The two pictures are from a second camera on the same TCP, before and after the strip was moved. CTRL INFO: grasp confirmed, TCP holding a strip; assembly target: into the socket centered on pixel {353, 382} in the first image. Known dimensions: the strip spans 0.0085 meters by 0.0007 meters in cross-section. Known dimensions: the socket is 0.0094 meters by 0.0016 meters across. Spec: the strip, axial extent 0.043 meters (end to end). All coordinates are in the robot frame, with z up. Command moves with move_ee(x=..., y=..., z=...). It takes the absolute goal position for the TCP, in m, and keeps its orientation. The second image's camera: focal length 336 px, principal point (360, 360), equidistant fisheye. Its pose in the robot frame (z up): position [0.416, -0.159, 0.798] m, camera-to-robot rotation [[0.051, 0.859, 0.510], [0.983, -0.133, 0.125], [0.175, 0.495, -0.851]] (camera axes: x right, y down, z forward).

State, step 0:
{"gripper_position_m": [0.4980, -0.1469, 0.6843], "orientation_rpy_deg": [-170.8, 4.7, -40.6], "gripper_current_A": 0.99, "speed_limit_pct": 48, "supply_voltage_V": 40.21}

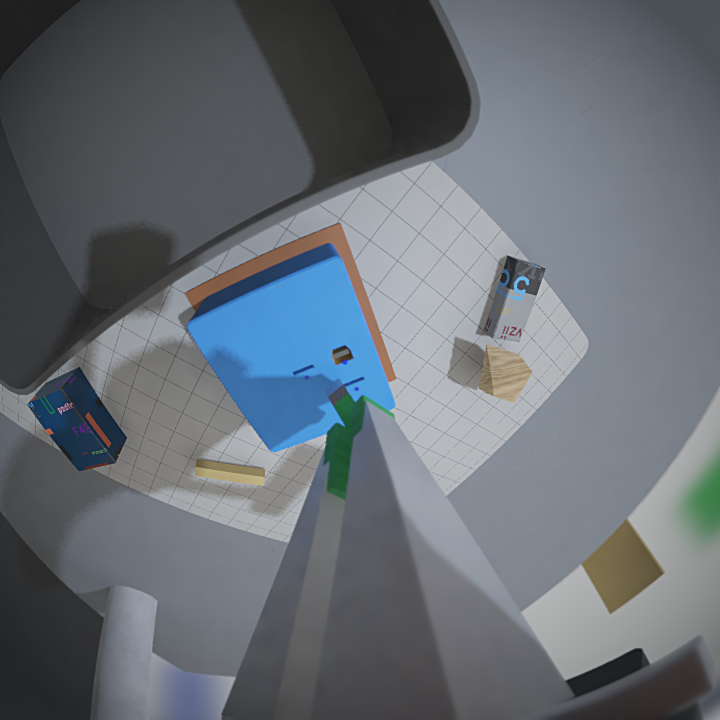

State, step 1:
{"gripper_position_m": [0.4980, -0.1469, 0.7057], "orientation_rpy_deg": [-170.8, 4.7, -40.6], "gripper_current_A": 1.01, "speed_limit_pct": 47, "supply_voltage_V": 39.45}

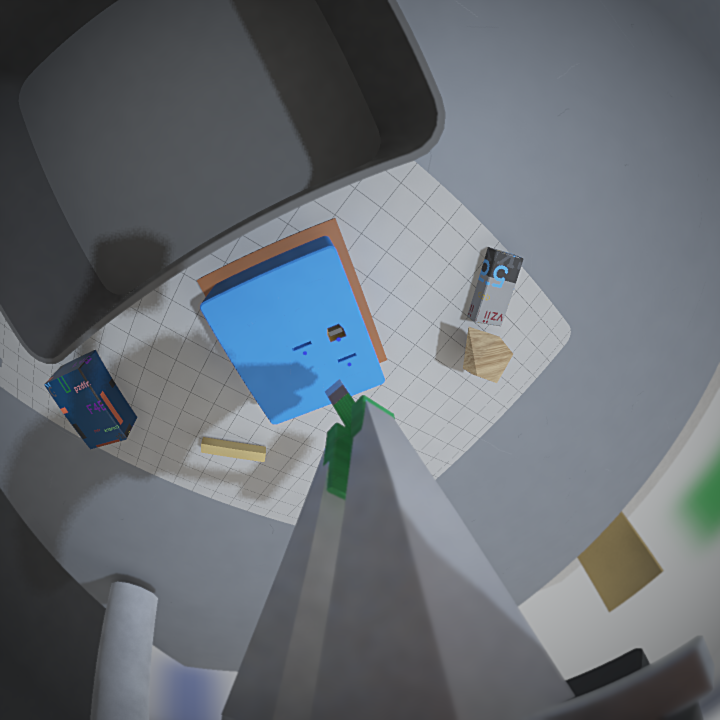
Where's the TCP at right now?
[0.4980, -0.1469, 0.7057]

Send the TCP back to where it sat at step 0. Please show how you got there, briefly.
Now at [0.4980, -0.1469, 0.7057]
Move by [0.0000, 0.0000, -0.0214]
x: 0.4980 + 0.0000 = 0.4980
y: -0.1469 + 0.0000 = -0.1469
z: 0.7057 - 0.0214 = 0.6843
Answer: move_ee(x=0.4980, y=-0.1469, z=0.6843)
